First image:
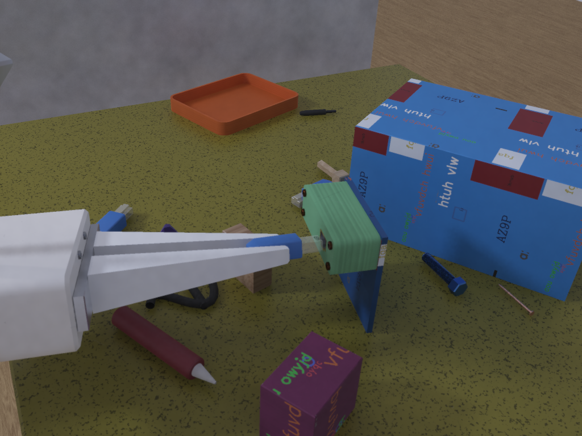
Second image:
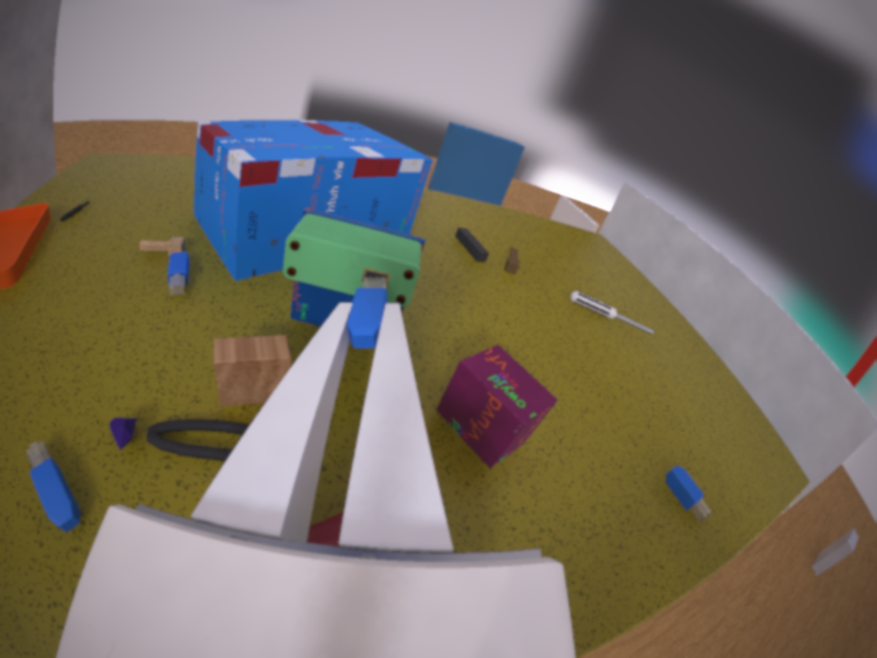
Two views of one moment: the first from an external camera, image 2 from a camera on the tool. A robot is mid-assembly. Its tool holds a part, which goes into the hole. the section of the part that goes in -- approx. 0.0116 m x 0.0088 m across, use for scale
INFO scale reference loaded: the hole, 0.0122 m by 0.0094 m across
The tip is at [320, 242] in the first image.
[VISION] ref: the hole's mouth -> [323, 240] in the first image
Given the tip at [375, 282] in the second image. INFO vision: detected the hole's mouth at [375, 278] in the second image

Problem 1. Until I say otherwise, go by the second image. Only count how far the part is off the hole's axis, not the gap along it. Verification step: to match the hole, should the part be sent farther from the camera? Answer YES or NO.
NO
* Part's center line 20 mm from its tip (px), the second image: [371, 303]
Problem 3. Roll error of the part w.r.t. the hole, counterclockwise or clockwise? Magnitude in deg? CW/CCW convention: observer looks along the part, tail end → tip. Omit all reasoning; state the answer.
17° counterclockwise
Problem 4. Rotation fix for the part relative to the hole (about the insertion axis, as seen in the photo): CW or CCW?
CW
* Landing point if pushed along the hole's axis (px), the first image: [322, 242]
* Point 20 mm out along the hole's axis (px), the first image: [294, 243]
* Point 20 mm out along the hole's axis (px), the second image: [370, 298]
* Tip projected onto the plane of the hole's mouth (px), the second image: [375, 280]
